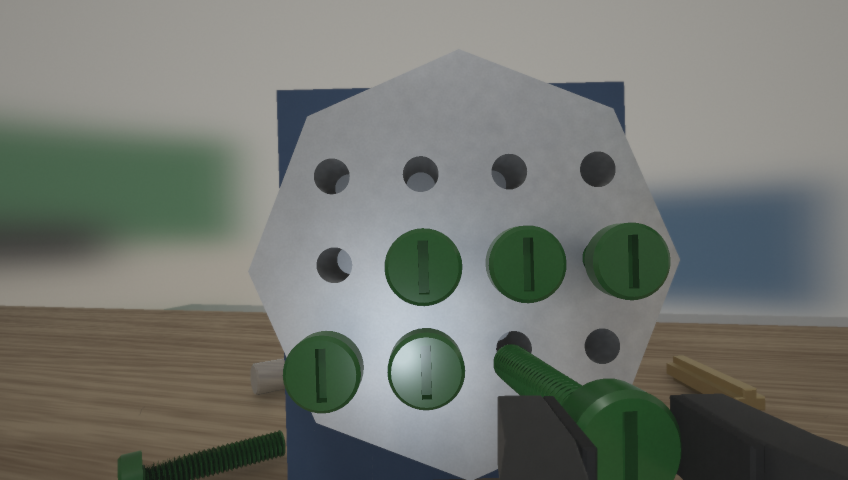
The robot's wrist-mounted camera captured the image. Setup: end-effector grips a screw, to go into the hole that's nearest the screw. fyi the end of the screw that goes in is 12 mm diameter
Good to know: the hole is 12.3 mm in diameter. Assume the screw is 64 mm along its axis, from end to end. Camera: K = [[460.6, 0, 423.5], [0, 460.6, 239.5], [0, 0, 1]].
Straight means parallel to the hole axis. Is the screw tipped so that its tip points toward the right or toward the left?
Its tip points toward the left.
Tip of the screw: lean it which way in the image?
Right
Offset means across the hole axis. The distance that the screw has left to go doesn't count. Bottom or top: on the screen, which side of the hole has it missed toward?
bottom
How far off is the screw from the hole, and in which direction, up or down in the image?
1.5 mm down
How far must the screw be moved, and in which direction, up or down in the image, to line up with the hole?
1.5 mm up
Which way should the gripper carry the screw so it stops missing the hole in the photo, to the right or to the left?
It should carry it to the right.
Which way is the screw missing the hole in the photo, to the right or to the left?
It's missing it to the left.
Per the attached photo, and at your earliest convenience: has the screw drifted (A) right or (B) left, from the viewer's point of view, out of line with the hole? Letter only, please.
B
